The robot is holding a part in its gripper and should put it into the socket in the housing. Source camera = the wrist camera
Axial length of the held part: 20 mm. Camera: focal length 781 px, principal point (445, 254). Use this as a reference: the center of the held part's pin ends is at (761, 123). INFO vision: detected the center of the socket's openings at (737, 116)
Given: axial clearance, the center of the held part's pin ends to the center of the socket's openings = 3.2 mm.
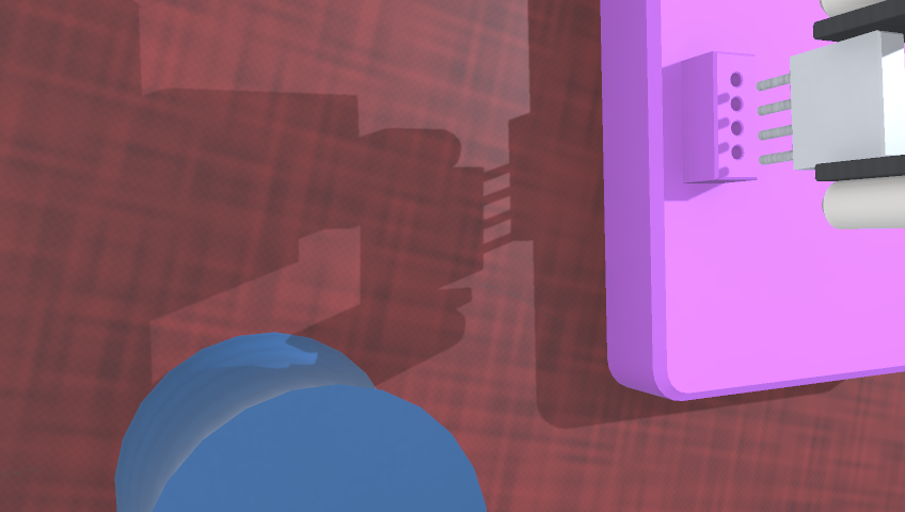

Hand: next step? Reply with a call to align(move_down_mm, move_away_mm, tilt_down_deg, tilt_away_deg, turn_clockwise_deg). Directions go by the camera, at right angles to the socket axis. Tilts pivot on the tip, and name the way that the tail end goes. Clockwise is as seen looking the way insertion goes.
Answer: align(-1.7, -1.1, 1, -1, 0)
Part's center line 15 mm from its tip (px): (854, 103)
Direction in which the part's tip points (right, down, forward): [-0.40, 0.01, 0.91]
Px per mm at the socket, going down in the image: 6.9
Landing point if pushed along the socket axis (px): (744, 126)
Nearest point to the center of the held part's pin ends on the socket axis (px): (753, 112)
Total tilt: 2°
